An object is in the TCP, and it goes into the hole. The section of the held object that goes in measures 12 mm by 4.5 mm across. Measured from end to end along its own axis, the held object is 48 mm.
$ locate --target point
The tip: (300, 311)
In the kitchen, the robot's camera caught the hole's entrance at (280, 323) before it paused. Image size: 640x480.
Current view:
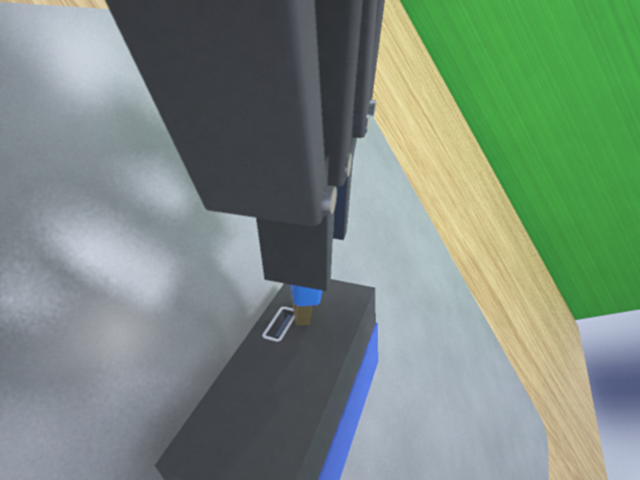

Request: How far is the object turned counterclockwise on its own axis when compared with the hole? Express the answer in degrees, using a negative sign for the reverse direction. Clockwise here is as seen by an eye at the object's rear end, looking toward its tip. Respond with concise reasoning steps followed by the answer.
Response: Across its tip, its midline runs from (293, 311) to (306, 310)
Matched to the hole, that would run from (294, 308) to (306, 313)
So it's rolled about 33° counterclockwise
So: 33
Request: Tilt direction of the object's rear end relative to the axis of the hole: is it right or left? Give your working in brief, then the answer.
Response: Tip at (300, 311)
10 mm back along its center line: (302, 290)
If it were straight, that would be at (296, 288)
The difference has a component of 5.9 px right
At about 3.19 px/mm, that's 5.9 / 3.19 = 1.8 mm
Its rear end leans asin(1.8 / 10) = 10° that way, so its tip points left
So: Right
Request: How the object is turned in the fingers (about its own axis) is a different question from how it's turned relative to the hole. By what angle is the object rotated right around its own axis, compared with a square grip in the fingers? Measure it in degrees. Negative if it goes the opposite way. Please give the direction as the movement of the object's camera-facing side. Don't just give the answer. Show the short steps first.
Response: Across its tip, its midline runs from (293, 311) to (306, 310)
Square in the fingers, that would run from (293, 309) to (306, 312)
So it's rolled about 25° right
So: 25
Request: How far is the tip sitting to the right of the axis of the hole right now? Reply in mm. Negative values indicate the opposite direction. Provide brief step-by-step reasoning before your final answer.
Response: Tip at (300, 311), hole at (280, 323)
Gap along the axis ≈ 1.2 mm
Pushed straight in, it lands at (300, 313)
Its miss has a component of 21.4 px right
Scale that way ≈ 3.07 px/mm
Offset = 21.4 / 3.07 = 7.0 mm
So: 7.0
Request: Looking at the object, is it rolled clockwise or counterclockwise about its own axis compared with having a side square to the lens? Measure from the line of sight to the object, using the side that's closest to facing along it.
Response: Counterclockwise
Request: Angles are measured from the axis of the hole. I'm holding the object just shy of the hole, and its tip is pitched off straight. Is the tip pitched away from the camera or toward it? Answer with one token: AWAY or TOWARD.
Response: AWAY
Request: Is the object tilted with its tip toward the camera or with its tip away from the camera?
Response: It's tilted 7° with its tip away from the camera.
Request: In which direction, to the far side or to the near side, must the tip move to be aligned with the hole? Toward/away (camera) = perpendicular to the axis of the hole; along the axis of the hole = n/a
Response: Near side
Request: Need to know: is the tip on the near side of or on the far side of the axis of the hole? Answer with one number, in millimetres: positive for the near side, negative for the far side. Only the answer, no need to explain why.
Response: -2.3
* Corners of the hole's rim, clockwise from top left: (282, 308), (295, 311), (278, 339), (264, 335)
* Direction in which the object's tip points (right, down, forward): [-0.10, 0.78, 0.61]
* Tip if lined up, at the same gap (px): (280, 320)
